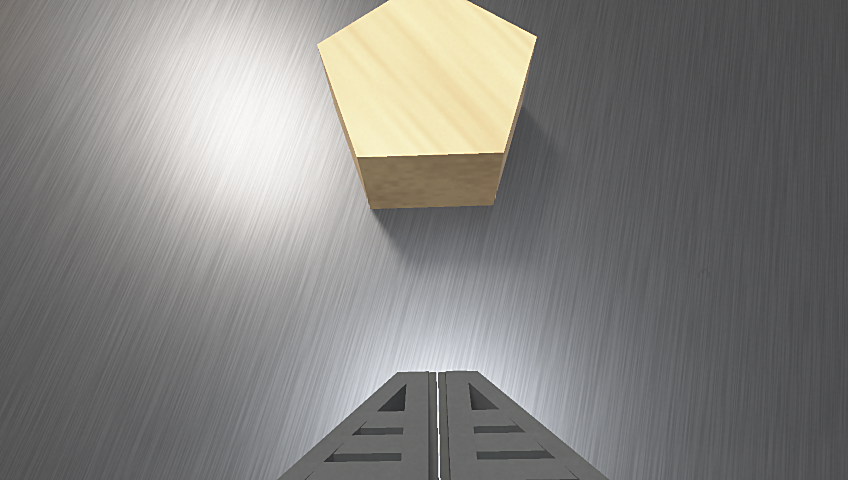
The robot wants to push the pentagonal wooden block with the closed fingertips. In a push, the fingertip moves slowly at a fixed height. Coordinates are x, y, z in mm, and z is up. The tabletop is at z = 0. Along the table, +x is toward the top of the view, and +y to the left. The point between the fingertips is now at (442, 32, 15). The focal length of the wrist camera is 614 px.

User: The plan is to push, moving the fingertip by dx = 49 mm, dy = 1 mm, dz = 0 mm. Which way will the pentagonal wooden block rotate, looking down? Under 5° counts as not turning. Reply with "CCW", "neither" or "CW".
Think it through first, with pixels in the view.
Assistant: The push goes from (437, 395) to (427, 115).
In the view, it goes mostly up.
The center of mass is at (428, 104). Projected to the push's height, it's at (428, 89).
The push's line passes through the center of mass.
Pushing up, through the center of mass, slides it with almost no turn.
Answer: neither
